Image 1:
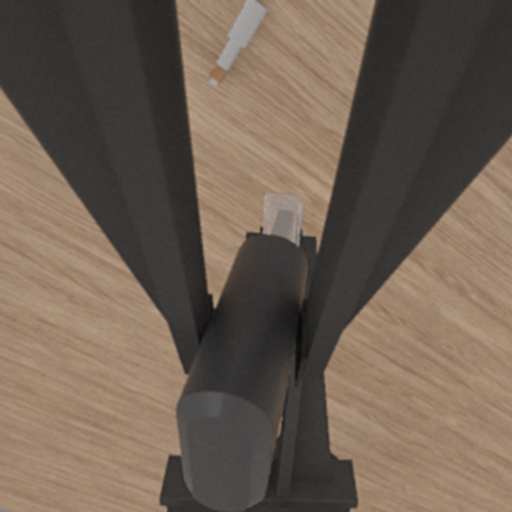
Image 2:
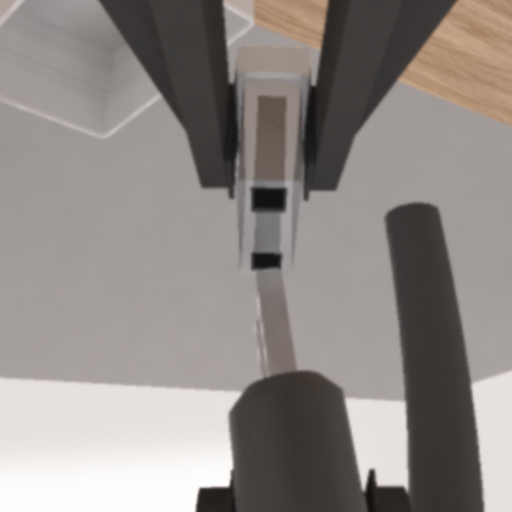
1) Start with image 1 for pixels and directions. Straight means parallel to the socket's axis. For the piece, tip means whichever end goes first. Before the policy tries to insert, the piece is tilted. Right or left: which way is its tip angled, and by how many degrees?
Right, 10 degrees

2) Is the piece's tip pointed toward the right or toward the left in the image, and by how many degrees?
Toward the right, 10°

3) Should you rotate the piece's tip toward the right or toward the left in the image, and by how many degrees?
Toward the left, 10°

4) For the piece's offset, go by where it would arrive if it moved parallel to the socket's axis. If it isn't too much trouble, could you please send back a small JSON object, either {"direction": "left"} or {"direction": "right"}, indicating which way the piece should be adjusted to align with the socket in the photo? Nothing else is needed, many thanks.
{"direction": "left"}

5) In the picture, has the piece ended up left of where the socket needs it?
No

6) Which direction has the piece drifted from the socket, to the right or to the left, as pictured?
It has drifted to the right.

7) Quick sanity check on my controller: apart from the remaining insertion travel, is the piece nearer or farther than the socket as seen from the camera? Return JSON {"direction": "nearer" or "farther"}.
{"direction": "nearer"}

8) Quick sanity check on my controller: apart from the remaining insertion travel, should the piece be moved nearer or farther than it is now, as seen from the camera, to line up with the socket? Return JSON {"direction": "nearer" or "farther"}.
{"direction": "farther"}
